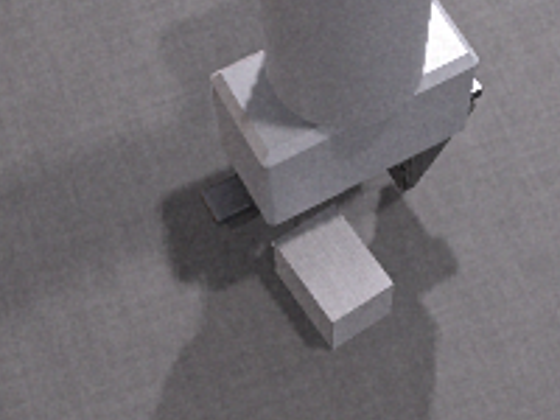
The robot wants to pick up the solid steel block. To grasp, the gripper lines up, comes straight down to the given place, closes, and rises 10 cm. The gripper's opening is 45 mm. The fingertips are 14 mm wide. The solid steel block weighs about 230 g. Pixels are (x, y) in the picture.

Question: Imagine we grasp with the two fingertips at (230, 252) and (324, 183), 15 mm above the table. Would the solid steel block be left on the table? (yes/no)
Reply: yes
